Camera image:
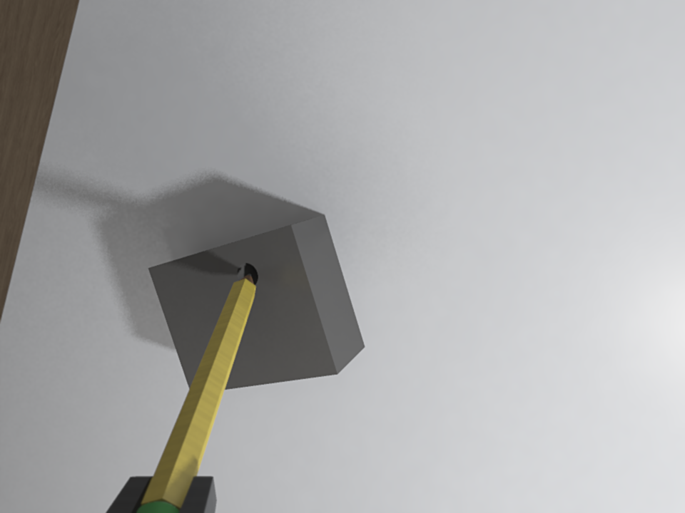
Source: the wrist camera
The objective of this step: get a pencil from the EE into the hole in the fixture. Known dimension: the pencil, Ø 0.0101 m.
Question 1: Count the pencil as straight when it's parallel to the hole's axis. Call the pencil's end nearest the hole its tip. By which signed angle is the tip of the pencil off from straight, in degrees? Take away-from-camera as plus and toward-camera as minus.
+17°
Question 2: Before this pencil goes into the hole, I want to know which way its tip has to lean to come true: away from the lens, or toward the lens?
Toward the lens
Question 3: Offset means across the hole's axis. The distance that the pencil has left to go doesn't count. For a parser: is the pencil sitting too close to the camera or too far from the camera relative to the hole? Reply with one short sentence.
It is too close to the camera.
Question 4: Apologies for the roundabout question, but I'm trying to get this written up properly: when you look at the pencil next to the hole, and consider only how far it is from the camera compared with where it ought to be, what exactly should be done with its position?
Move it farther from the camera
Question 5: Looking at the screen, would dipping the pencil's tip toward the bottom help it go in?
Yes
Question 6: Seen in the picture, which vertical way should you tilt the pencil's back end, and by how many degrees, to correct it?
Up, 20°
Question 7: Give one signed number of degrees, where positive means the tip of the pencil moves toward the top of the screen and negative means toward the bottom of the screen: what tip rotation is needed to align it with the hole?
-20
